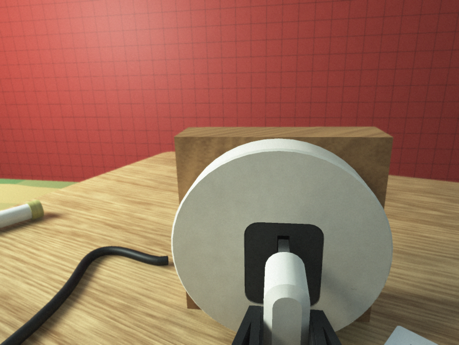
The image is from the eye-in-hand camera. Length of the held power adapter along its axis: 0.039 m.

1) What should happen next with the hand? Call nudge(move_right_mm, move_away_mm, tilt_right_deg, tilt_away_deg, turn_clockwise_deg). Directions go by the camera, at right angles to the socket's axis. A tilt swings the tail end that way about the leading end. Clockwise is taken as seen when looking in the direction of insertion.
nudge(0.0, 0.0, 0, 0, 0)

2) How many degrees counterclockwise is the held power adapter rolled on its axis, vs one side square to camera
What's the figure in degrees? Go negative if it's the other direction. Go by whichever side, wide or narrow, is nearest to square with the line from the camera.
-3.7
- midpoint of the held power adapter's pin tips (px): (282, 269)
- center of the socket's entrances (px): (282, 266)
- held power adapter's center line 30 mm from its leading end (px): (285, 321)
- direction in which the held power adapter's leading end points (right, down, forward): [0.13, -0.30, 0.95]
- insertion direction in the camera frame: [0.13, -0.30, 0.94]
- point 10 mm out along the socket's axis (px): (283, 280)
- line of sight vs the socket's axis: 33.4°
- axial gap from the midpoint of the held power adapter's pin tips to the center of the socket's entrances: 1.9 mm
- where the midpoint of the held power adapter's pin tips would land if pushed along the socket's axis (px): (282, 266)
